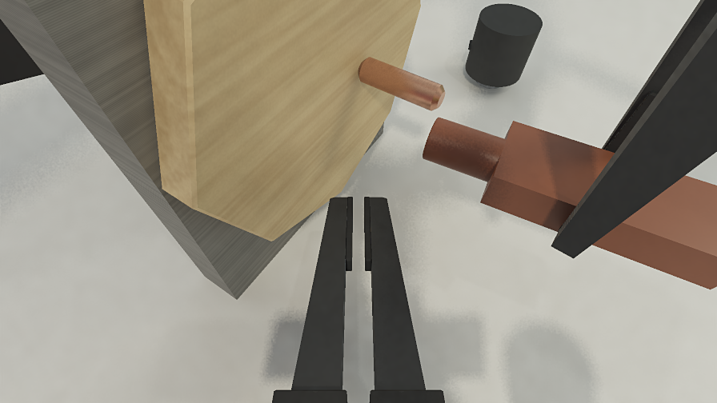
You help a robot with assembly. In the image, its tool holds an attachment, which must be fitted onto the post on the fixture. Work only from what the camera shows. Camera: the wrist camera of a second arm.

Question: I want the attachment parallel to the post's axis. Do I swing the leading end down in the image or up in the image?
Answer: Up
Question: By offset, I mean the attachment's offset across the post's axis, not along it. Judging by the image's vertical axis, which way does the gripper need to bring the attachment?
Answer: Up
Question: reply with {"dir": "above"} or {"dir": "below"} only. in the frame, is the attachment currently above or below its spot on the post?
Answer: {"dir": "below"}
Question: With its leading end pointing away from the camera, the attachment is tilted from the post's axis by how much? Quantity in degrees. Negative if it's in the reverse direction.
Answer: -6
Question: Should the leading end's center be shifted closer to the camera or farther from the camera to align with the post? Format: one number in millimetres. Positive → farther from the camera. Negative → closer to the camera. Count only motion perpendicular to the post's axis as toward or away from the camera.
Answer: +9.2
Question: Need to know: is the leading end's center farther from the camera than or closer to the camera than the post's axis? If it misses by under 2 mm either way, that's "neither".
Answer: Closer
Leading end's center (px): [430, 138]
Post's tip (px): [441, 99]
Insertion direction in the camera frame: [-0.84, -0.45, 0.31]
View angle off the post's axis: 77°
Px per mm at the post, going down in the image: 3.0
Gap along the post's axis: 4.2 mm
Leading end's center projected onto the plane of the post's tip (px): [419, 133]
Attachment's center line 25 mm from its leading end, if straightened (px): [500, 169]
